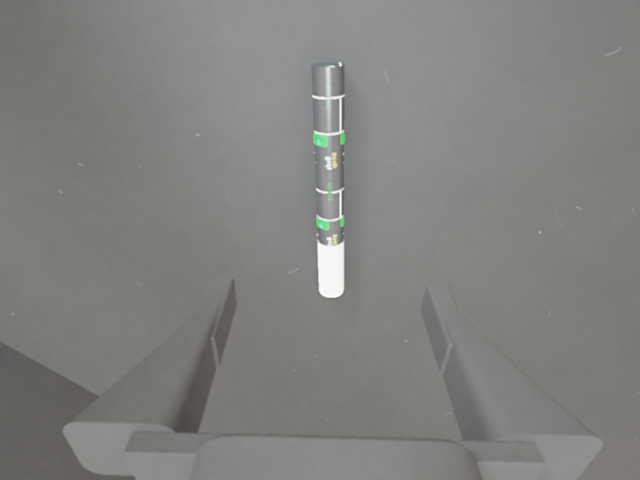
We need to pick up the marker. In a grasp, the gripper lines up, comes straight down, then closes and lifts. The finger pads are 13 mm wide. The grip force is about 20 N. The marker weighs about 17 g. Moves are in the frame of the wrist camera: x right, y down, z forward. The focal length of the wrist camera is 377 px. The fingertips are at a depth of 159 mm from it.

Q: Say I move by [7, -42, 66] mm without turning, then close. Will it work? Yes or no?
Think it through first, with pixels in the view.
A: Open fingertips: [271, 206] and [404, 210]
Their height above the table: 7 mm
Way in: clear.
The fingers overlap it by 9 mm from their tips.
Width at the pads: 16 mm
Once gripped, the pads press on it head-on.
Weight: about 17 g
Center of mass: [330, 196], 8 mm horizontally from the middle of where it's gripped
The pads can hold that.
Answer: Yes

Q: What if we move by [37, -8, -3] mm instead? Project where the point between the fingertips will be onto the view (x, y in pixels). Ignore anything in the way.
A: [418, 277]

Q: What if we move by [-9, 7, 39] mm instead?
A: [311, 296]
